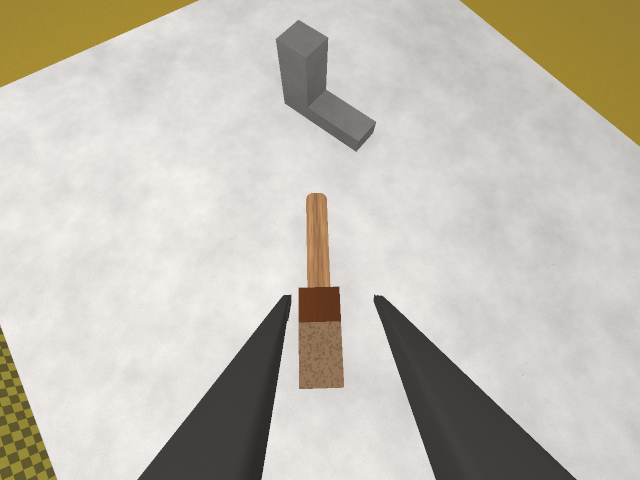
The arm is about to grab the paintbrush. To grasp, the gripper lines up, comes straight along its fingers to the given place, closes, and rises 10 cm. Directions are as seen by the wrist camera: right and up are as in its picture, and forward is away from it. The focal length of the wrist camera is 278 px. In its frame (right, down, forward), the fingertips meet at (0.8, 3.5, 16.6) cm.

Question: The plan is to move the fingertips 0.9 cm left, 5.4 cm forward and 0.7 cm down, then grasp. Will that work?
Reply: Yes.

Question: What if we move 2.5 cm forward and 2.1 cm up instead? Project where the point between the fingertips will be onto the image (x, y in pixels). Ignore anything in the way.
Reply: (331, 259)
